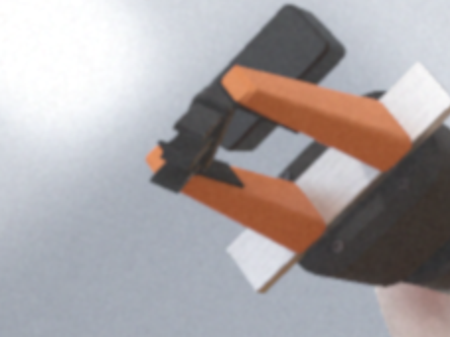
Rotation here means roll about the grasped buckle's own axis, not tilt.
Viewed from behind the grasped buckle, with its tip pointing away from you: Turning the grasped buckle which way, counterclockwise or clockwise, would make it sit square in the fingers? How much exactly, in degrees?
19° counterclockwise
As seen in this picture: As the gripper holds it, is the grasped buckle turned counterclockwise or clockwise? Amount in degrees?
19° counterclockwise
